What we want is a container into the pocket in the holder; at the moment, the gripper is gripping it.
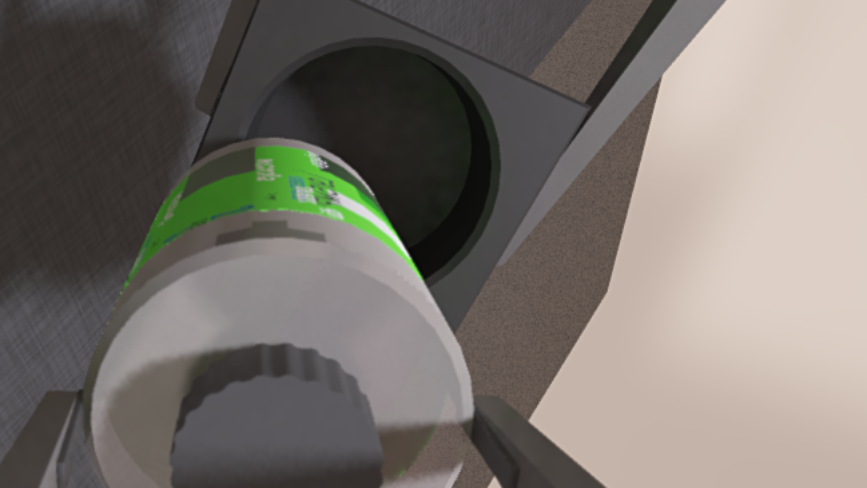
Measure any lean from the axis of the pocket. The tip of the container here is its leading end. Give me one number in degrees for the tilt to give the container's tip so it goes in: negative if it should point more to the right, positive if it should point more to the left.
-6°
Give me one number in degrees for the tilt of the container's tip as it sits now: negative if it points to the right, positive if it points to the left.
+6°
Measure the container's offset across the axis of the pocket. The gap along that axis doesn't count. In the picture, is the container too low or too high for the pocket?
It's too low in the picture.
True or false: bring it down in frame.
False
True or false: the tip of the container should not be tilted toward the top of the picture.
True
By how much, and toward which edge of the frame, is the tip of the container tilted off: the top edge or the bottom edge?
2° toward the top edge
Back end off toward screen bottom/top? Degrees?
Toward screen bottom, 2°
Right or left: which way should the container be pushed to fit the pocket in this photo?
It should be pushed to the right.
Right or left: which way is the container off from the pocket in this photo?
It's off to the left.
